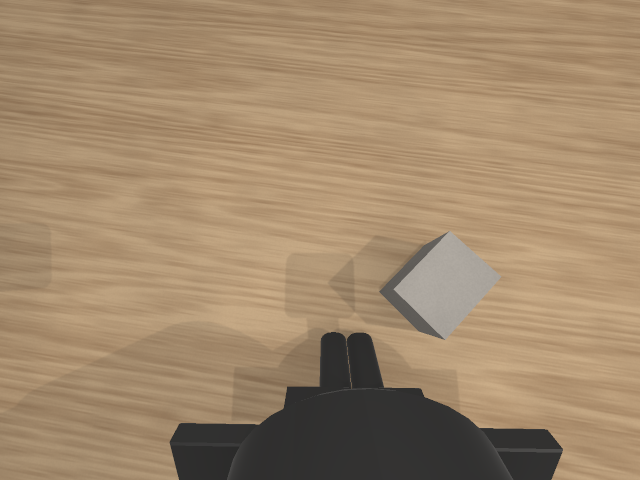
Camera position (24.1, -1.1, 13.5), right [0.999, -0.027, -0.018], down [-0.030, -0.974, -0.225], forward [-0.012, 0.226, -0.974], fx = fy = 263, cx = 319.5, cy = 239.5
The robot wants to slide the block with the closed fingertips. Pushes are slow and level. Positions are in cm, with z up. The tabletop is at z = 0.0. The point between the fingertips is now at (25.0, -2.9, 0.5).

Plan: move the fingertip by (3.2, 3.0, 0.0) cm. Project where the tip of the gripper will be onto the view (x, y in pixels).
(408, 272)

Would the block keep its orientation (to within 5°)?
No

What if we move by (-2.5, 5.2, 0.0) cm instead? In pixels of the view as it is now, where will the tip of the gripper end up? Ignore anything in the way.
(291, 232)
